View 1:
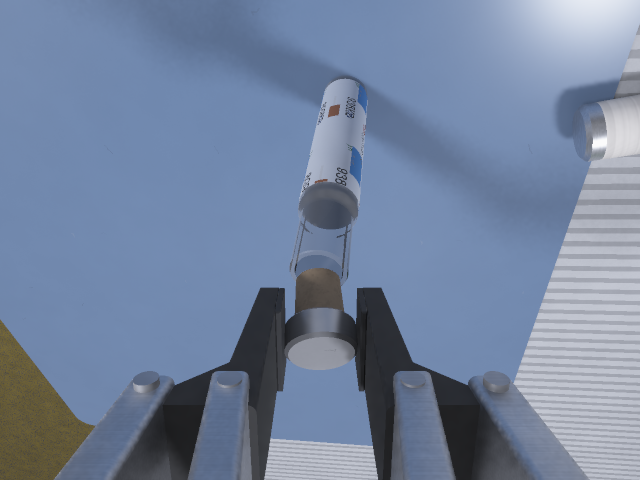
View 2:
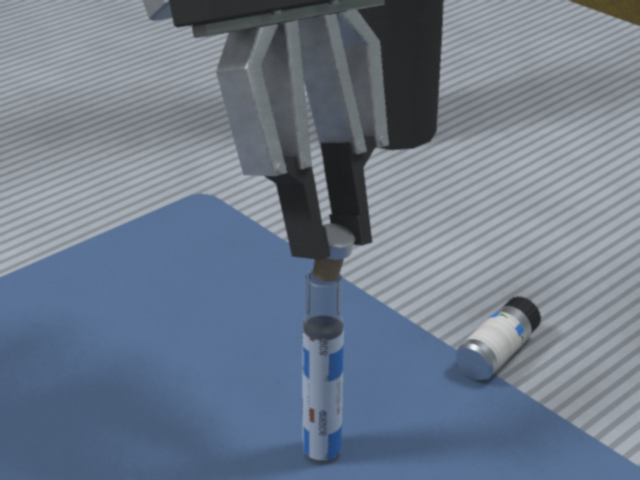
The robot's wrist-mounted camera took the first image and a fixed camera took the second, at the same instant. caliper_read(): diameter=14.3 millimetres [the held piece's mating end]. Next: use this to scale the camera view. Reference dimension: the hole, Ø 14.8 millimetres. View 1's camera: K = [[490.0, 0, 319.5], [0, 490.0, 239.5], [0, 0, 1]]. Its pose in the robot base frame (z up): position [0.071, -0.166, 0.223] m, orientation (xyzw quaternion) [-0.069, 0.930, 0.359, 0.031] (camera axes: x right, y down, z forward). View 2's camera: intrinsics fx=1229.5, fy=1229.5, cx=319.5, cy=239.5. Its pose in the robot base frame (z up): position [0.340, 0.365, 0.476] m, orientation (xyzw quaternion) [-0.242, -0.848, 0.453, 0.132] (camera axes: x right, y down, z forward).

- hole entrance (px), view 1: [318, 272]
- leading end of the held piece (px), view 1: [317, 281]
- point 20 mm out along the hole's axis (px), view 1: [310, 324]
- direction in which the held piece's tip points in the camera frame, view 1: [-0.04, -0.75, 0.67]
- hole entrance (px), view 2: [323, 276]
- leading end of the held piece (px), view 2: [325, 274]
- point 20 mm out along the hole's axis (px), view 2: [323, 243]
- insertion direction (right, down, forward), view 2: [-0.01, 0.83, 0.55]
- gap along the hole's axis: 2.3 mm
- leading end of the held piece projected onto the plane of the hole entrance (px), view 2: [325, 277]
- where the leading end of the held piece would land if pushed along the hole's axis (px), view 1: [318, 276]

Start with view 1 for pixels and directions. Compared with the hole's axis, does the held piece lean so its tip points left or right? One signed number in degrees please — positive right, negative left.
-9

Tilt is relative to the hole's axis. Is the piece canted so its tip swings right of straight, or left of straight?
Left

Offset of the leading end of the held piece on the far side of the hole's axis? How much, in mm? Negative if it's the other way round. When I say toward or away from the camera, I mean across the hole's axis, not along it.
1.6

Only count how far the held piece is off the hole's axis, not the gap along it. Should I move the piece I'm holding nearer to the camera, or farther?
I should move it nearer.

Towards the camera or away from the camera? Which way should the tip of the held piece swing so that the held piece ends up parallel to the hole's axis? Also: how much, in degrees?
5° away

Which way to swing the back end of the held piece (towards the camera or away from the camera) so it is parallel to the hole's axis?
towards
